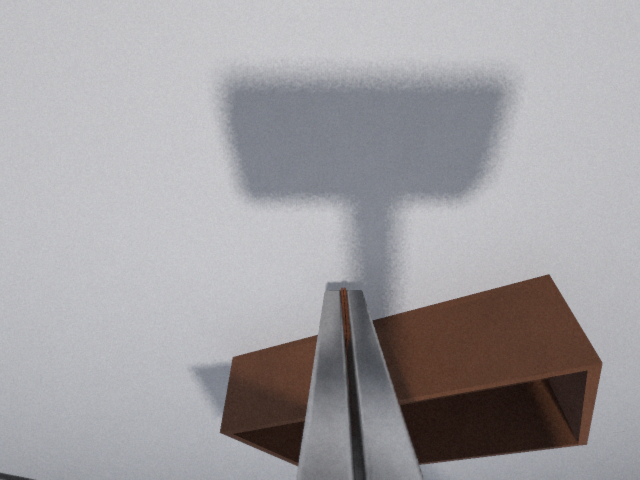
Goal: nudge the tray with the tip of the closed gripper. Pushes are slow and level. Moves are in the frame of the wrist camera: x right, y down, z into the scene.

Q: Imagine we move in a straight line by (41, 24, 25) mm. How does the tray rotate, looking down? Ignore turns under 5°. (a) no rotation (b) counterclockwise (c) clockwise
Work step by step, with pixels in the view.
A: The push goes from (342, 299) to (431, 342).
In the view, it goes mostly right.
The center of mass is at (405, 388). Projected to the push's height, it's at (404, 380).
The push's line passes above the center of mass.
Pushing right, above the center of mass, turns it clockwise.
Answer: c

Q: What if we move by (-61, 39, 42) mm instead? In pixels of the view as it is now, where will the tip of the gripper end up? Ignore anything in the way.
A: (213, 362)
